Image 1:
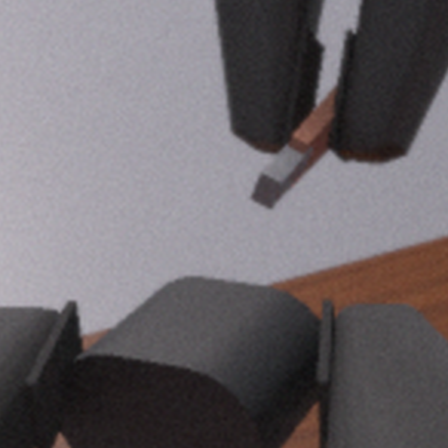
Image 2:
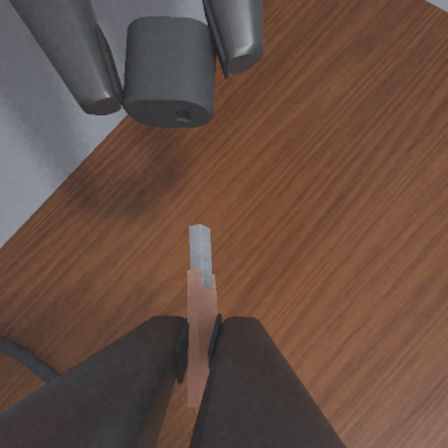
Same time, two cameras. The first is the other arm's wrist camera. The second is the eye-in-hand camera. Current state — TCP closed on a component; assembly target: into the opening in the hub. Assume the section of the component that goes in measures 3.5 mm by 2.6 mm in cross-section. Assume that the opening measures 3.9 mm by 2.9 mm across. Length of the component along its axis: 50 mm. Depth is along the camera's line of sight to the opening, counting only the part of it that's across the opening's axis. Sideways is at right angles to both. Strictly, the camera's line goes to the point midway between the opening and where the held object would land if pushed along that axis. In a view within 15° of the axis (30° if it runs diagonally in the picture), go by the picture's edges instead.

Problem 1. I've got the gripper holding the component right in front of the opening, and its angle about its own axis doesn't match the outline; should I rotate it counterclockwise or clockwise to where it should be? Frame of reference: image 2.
Rotate it 24° clockwise.
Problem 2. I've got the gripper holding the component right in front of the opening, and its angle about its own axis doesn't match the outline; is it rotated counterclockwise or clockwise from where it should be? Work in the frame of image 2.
It's rotated 24° counterclockwise from where it should be.
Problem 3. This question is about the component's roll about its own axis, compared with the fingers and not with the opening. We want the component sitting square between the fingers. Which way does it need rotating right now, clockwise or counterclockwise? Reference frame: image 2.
It needs rotating clockwise, by 25°.
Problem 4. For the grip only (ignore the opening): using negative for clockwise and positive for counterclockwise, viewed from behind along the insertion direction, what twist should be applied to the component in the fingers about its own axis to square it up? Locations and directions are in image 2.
-25°
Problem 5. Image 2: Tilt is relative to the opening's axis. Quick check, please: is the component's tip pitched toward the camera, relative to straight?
No
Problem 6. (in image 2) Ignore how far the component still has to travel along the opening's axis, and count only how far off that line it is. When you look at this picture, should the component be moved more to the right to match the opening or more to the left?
left
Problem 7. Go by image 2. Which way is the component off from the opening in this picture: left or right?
right
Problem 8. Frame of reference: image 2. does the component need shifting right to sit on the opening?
no
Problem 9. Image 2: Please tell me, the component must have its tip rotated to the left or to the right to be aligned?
To the right.
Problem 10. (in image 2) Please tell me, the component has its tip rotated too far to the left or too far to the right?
Too far to the left.
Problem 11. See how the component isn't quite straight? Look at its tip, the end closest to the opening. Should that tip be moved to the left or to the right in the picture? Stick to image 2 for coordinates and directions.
Right
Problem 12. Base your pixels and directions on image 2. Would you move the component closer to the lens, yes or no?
No
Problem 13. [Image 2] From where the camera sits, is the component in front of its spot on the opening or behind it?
in front
